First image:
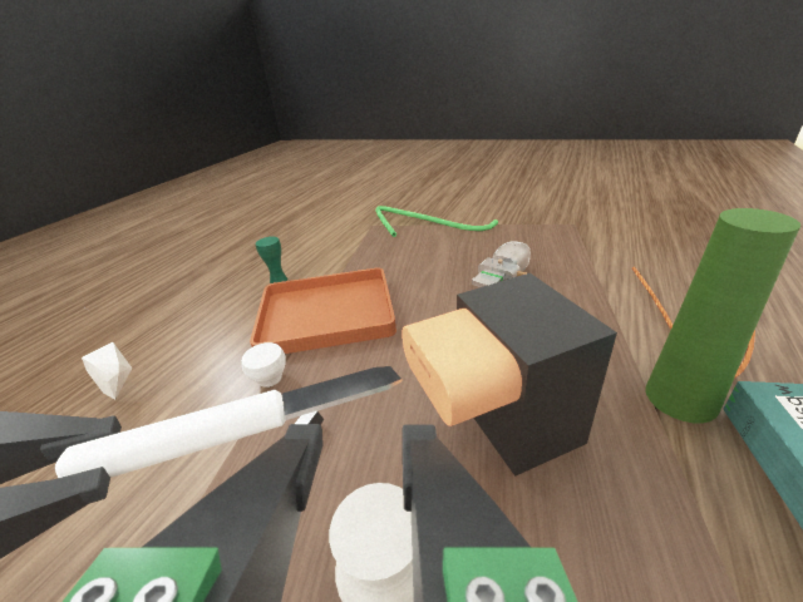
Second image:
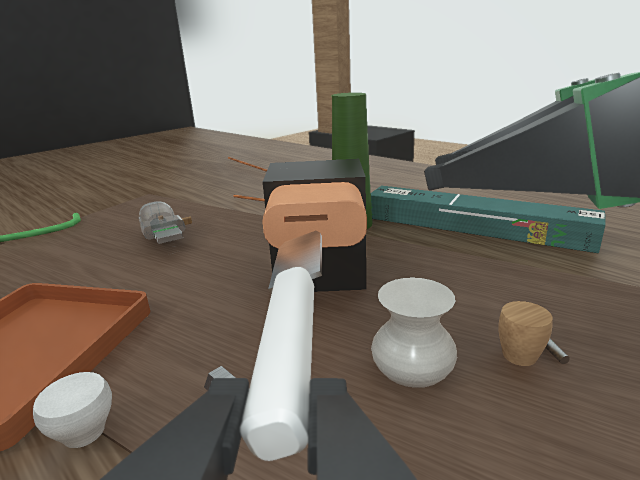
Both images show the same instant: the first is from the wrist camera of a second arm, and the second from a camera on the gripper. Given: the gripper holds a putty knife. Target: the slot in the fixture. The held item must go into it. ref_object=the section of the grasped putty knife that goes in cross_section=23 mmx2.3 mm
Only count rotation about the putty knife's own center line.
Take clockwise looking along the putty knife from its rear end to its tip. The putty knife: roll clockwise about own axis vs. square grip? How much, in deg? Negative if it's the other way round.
-22
